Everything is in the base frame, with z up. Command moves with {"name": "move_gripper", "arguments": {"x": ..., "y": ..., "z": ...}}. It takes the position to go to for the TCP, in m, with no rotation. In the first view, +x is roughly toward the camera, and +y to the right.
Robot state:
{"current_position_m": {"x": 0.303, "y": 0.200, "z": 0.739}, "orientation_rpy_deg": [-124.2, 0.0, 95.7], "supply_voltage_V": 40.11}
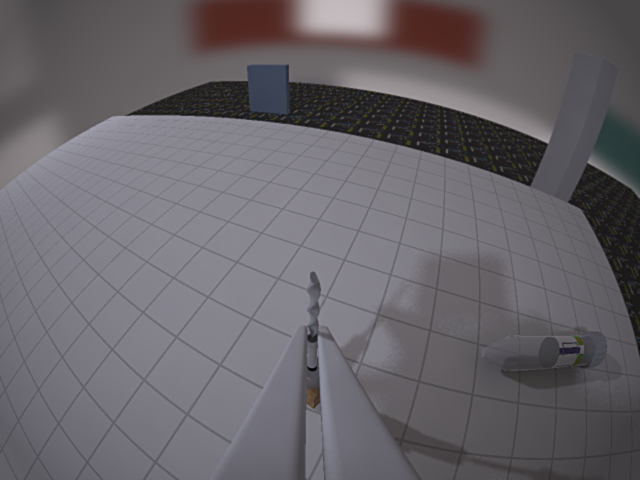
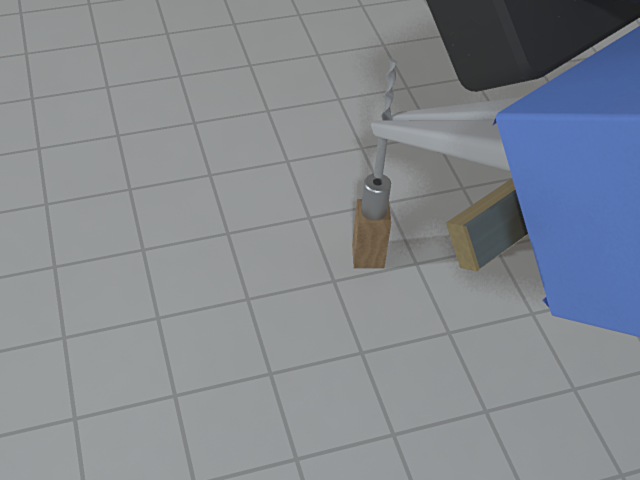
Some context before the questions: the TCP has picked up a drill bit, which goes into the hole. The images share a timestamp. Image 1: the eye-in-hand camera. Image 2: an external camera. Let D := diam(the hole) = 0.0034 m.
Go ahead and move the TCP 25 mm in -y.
{"name": "move_gripper", "arguments": {"x": 0.303, "y": 0.175, "z": 0.739}}
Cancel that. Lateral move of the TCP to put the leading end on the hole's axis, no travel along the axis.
{"name": "move_gripper", "arguments": {"x": 0.303, "y": 0.200, "z": 0.739}}
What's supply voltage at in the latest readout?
40.11 V
